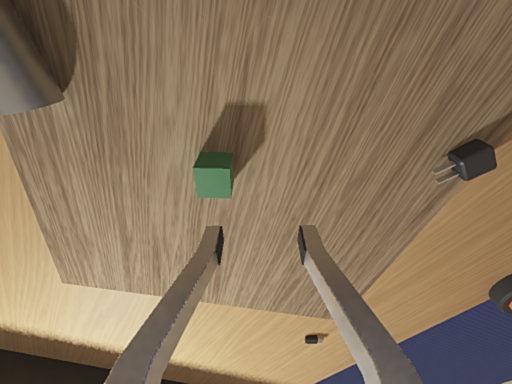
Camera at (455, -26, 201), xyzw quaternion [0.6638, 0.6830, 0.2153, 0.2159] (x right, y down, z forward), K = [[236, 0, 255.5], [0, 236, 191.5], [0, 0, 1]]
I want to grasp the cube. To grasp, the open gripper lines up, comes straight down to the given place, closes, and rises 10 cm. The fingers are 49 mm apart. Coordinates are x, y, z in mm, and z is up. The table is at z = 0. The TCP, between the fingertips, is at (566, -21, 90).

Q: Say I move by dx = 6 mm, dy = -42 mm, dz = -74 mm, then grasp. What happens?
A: It's held firmly, and lifts cleanly.

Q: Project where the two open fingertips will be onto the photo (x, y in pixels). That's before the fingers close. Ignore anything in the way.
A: (187, 179) and (240, 179)

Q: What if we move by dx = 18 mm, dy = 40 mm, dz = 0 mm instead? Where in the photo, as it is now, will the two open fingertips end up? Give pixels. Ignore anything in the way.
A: (281, 253) and (351, 252)

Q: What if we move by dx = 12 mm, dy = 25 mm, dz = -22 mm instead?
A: (260, 224) and (324, 223)
